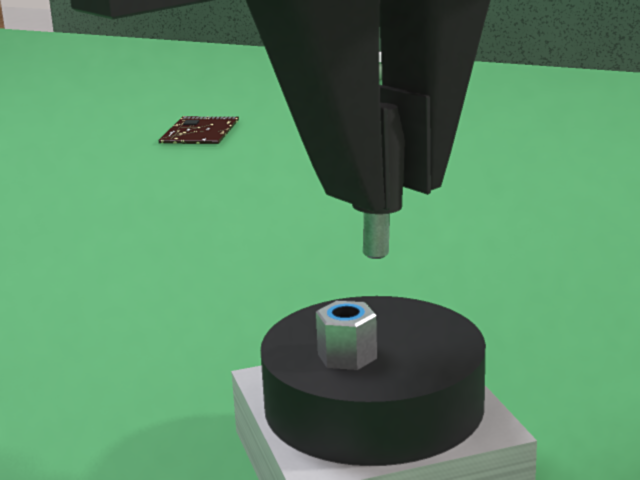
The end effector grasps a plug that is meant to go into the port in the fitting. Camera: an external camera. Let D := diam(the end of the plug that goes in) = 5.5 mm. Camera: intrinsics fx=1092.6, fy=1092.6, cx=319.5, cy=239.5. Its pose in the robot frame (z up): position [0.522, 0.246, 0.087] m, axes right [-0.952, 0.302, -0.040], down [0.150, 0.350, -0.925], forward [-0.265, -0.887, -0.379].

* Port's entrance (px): (345, 312)
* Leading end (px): (375, 255)
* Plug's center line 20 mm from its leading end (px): (378, 164)
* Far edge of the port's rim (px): (345, 305)
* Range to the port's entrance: 23.1 cm
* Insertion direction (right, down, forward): [0.04, 0.92, 0.38]
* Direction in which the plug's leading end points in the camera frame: [-0.01, 0.94, 0.34]
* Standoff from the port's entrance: 1.1 cm
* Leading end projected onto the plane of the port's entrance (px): (376, 303)

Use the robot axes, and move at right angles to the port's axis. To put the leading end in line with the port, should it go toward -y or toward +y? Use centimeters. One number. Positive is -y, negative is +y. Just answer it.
-0.2

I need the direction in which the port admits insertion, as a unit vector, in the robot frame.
[0.00, 0.00, -1.00]

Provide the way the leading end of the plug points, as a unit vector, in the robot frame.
[0.06, 0.02, -1.00]

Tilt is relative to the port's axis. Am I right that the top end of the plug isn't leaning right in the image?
No

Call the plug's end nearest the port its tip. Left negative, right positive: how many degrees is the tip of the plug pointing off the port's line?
-3°

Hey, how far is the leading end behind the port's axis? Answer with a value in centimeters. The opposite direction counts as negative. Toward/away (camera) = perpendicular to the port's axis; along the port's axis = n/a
0.4

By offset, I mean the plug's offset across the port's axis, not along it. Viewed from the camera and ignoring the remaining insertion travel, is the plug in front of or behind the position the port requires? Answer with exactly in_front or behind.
behind

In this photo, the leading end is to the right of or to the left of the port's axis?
Right

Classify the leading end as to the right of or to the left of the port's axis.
Right
